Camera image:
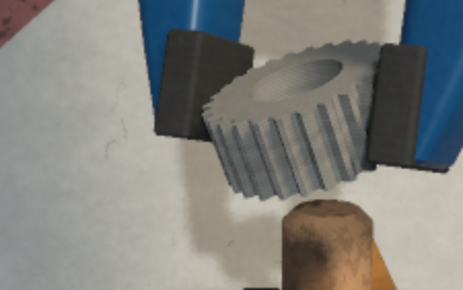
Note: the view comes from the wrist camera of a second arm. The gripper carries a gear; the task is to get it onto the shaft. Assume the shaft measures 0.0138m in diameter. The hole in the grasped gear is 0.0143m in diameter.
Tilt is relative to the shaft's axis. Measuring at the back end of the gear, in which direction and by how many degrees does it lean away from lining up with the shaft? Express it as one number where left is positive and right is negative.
+18°

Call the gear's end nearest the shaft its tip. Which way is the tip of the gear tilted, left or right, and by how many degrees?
Right, 18 degrees

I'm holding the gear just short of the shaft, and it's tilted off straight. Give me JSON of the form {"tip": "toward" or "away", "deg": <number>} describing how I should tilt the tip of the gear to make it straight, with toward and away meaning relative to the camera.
{"tip": "toward", "deg": 11}

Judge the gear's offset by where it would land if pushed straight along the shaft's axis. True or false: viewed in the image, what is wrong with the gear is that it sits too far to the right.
False

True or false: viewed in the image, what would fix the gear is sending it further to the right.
True

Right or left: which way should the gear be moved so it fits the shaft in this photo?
right
